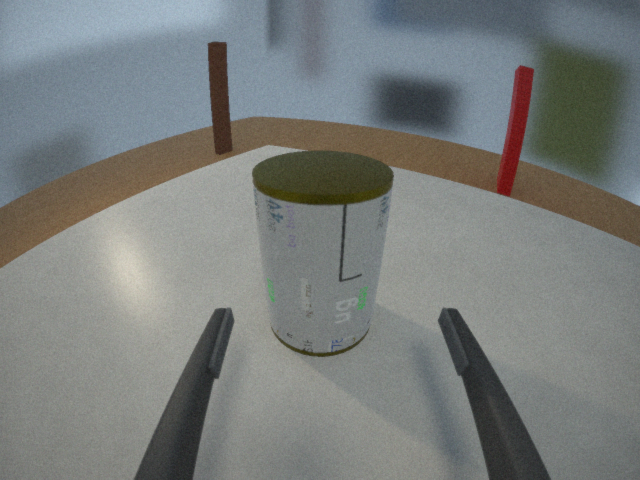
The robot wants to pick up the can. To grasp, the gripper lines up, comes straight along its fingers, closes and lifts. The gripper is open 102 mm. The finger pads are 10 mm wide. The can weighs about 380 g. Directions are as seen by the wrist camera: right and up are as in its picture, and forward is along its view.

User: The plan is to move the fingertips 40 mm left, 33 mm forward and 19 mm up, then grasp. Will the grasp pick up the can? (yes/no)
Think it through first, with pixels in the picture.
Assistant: Open fingertips: (187, 266) and (354, 270)
Their height above the table: 54 mm
Way in: a finger hits the can at (359, 283).
Answer: no

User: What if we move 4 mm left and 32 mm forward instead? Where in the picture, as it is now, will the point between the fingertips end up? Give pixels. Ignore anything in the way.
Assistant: (328, 302)

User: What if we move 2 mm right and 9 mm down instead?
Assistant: (343, 334)
